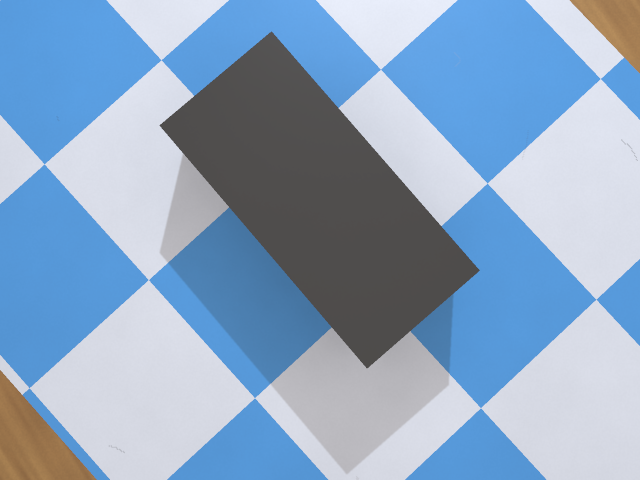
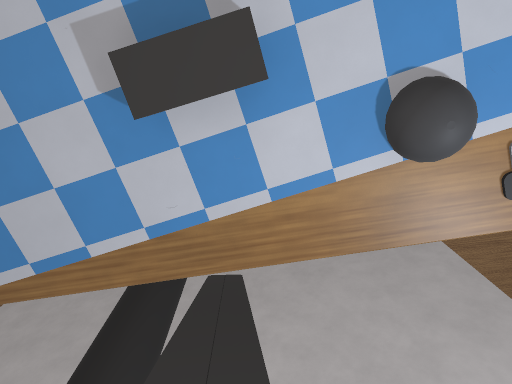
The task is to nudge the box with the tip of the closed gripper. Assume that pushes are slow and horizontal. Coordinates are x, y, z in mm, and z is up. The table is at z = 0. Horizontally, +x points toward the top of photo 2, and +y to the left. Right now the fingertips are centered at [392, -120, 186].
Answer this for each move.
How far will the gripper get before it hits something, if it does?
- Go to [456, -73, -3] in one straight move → About 169 mm
